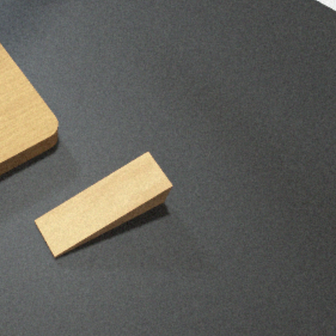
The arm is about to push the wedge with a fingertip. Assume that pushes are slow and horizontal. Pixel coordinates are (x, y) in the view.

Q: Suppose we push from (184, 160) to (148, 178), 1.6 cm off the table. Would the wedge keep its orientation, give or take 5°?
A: Yes.
